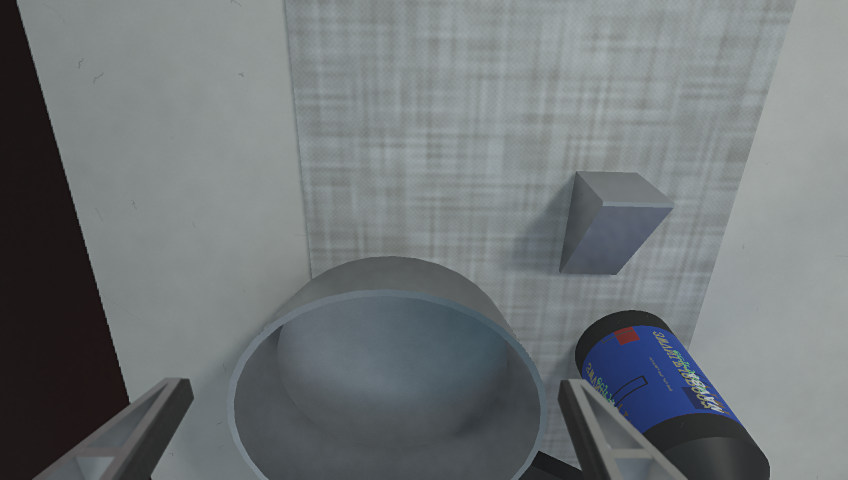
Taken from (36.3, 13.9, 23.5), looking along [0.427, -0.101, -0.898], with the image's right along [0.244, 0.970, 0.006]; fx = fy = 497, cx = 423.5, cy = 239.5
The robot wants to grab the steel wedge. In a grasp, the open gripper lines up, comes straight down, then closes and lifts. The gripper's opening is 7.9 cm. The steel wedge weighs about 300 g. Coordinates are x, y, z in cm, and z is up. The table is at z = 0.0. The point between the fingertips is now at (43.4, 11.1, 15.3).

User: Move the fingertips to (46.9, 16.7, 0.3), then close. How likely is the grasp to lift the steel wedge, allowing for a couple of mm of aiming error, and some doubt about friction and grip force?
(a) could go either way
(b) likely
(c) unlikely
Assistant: c

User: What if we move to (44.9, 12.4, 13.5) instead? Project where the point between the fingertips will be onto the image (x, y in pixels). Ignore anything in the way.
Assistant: (446, 374)

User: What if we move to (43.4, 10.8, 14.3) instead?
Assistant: (367, 363)

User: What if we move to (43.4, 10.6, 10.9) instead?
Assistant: (372, 287)

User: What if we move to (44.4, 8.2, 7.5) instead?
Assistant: (325, 274)
